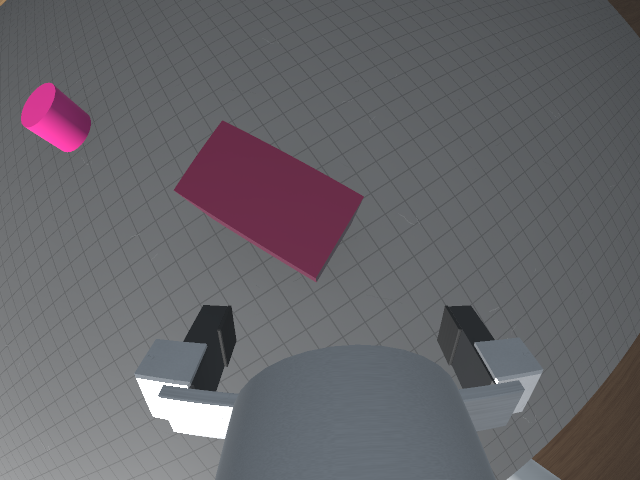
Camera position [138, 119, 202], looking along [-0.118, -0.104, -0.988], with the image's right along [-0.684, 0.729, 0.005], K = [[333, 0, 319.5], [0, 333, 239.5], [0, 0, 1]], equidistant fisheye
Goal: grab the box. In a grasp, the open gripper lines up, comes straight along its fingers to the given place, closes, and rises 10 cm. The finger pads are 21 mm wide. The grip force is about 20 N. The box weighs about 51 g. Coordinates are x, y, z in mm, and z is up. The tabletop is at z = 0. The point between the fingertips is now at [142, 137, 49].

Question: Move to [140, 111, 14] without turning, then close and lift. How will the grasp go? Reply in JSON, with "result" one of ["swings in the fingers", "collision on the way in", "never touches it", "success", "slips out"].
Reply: {"result": "slips out"}

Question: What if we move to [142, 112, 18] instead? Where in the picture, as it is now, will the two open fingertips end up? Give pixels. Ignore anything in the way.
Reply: [217, 287] and [390, 289]

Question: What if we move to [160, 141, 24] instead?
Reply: [228, 346] and [407, 348]

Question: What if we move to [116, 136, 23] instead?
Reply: [277, 284] and [451, 283]
